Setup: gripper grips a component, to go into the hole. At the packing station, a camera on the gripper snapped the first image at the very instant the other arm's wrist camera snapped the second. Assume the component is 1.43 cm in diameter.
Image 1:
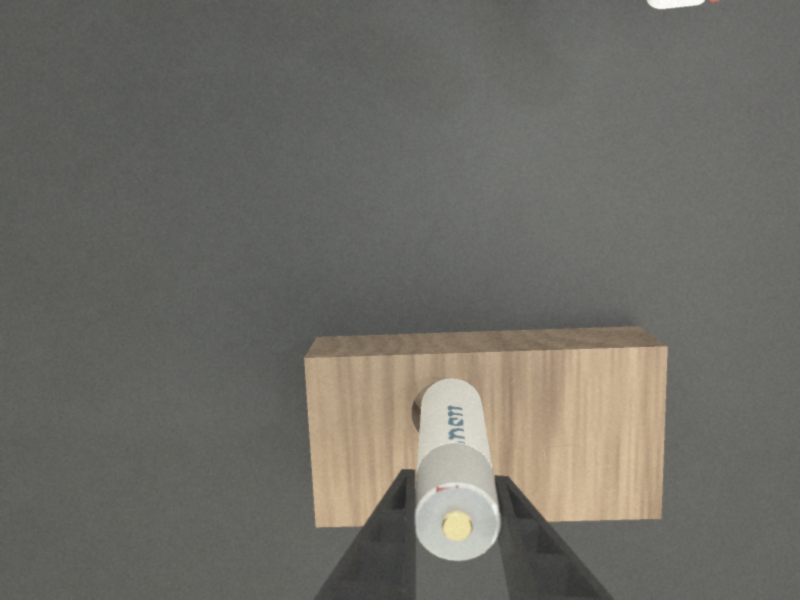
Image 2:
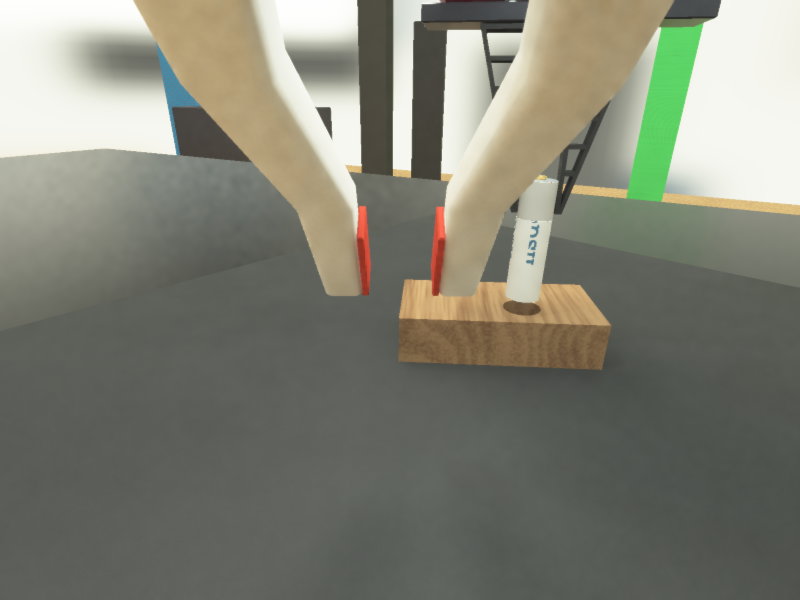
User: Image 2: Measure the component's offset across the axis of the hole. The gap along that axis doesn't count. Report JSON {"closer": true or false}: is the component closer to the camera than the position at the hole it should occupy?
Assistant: {"closer": true}

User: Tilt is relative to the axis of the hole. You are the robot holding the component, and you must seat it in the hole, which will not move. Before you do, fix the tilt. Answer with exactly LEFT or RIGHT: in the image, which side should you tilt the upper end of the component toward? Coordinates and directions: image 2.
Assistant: LEFT

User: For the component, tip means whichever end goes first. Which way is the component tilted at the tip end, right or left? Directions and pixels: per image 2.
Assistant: Left

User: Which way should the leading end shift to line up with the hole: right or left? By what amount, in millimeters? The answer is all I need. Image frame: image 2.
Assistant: 0.5 mm right

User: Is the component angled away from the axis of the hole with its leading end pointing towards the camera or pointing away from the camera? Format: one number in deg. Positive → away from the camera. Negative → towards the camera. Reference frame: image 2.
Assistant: -2.7

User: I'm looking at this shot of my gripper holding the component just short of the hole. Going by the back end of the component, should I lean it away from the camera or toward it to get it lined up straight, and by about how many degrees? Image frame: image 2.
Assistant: Toward the camera, 2.7°

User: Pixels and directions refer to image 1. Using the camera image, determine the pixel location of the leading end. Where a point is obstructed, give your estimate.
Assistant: [451, 406]

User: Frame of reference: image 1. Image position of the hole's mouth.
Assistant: [444, 412]

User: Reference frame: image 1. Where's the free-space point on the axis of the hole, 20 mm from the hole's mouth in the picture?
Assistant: [448, 445]

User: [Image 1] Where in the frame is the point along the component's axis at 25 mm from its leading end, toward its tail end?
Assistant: [453, 454]

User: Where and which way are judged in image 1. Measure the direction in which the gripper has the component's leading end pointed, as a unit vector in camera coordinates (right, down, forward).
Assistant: [0.06, -0.23, 0.97]

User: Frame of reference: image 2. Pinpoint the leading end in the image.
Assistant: [521, 297]

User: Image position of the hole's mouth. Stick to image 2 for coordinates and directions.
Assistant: [521, 307]

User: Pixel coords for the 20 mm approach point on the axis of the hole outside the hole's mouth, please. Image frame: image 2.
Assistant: [527, 265]

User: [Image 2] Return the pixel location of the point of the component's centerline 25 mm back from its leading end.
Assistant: [530, 241]

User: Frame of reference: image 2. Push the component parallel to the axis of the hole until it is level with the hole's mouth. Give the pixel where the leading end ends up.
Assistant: [520, 311]

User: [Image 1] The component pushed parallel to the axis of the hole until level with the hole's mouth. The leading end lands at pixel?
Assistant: [450, 397]
